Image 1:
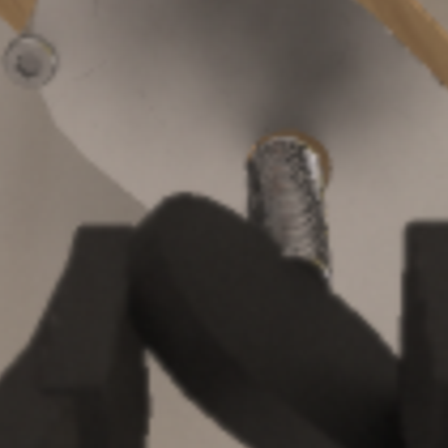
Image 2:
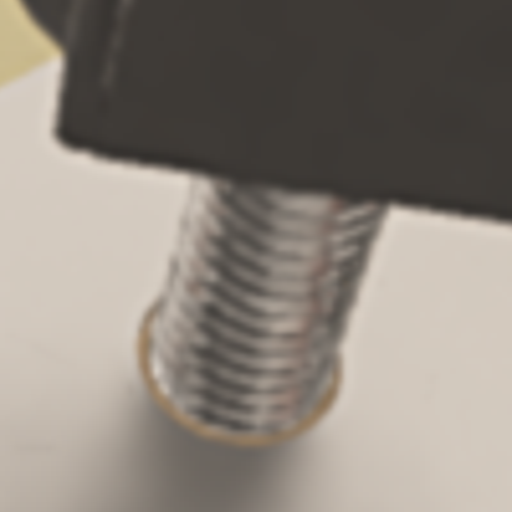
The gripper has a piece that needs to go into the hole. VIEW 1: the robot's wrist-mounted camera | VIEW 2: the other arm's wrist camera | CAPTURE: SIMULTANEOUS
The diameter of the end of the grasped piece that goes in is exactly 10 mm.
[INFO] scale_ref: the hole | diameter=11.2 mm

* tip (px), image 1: [284, 170]
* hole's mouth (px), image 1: [288, 170]
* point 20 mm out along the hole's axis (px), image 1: [291, 245]
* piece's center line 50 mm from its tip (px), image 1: [292, 398]
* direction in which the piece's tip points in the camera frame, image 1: [-0.03, -0.51, 0.86]
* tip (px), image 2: [238, 363]
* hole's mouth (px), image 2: [240, 356]
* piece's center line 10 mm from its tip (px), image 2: [273, 246]
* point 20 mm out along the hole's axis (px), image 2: [313, 113]
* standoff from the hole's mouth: 0.1 mm
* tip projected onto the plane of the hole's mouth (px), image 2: [238, 364]
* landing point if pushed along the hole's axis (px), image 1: [284, 169]
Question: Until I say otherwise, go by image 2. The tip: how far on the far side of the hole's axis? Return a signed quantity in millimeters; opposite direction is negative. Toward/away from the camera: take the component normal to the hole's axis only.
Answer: -0.6
